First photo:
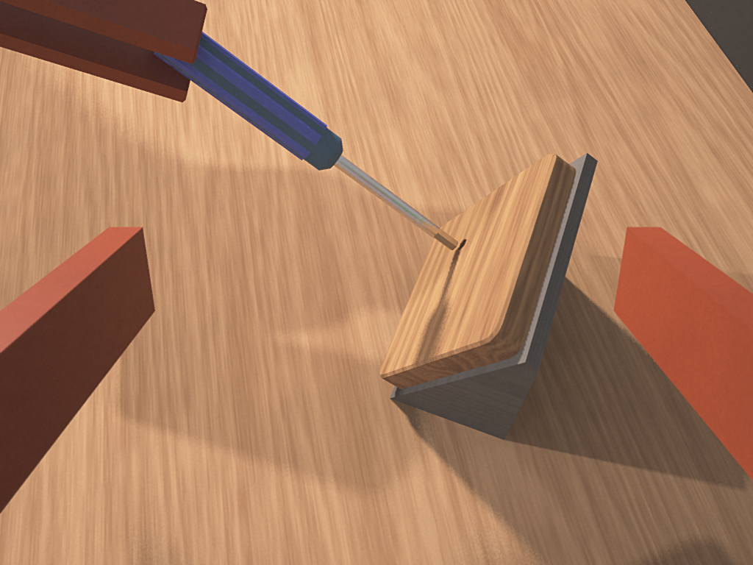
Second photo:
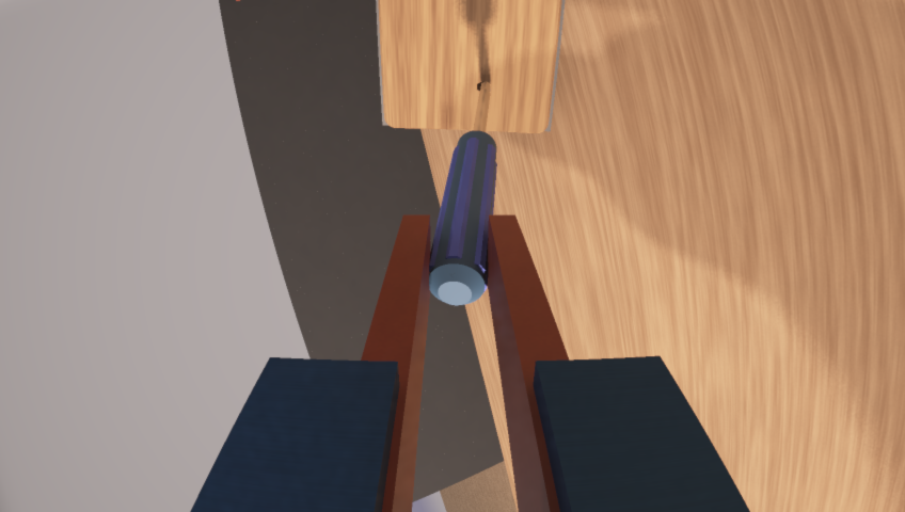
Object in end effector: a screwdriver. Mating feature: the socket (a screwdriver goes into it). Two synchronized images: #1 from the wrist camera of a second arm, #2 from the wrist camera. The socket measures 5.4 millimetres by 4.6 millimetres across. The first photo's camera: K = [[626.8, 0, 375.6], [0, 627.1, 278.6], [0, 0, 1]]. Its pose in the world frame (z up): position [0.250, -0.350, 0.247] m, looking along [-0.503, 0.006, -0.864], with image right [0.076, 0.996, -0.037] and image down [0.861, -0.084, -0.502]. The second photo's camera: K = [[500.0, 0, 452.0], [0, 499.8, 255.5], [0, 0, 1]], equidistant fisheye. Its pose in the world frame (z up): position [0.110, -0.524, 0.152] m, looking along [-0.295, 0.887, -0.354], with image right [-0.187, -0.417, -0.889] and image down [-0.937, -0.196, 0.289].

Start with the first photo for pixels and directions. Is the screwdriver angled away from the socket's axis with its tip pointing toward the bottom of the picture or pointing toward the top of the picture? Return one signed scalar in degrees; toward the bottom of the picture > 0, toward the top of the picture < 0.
3
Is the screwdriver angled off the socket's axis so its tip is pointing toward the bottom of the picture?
Yes
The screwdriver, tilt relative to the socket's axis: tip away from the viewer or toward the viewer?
Away
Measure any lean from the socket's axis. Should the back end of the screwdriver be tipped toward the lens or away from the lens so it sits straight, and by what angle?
Away from the lens, 2°
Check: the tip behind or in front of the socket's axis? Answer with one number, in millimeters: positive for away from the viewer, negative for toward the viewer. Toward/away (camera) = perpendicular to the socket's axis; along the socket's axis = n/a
0.7
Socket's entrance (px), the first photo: (462, 244)
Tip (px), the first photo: (454, 246)
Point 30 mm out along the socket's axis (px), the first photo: (401, 203)
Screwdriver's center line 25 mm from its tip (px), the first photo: (406, 210)
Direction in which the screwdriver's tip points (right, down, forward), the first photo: [0.79, 0.54, 0.29]
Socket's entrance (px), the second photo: (481, 86)
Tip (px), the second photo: (486, 85)
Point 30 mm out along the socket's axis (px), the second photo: (481, 112)
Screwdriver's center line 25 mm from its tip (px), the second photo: (482, 107)
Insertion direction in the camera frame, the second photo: [0.05, -0.65, 0.76]
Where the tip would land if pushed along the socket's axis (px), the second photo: (486, 84)
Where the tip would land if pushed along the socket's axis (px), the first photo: (458, 248)
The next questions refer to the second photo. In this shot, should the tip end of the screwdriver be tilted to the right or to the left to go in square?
It should be tilted to the left.
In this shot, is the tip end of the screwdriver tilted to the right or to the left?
It's tilted to the right.
